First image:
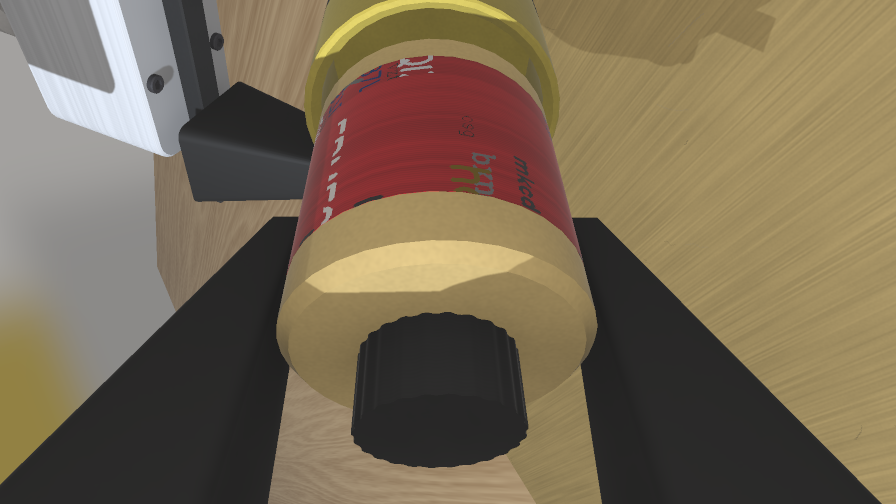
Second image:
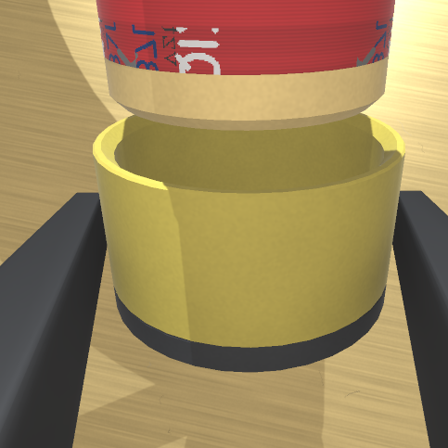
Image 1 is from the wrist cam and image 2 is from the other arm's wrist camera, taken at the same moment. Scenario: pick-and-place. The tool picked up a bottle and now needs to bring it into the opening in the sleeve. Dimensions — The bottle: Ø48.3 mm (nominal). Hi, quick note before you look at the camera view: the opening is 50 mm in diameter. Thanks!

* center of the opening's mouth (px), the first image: [433, 122]
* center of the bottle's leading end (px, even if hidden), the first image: [433, 140]
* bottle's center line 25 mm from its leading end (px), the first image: [435, 222]
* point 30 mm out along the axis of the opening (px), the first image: [434, 216]
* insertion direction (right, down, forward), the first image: [-0.03, -0.75, 0.66]
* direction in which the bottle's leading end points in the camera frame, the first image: [-0.03, -0.75, 0.66]
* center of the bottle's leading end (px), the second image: [247, 95]
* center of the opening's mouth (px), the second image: [249, 133]
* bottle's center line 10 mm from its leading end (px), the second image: [247, 36]
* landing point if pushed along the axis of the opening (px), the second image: [248, 133]
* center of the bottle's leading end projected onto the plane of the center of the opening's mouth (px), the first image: [433, 121]

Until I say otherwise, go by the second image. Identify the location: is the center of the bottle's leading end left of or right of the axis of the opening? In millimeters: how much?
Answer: 0 mm

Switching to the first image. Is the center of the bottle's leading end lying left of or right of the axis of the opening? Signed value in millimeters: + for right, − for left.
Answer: 0

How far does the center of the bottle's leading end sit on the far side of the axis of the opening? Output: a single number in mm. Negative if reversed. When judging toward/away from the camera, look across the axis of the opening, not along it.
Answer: 0
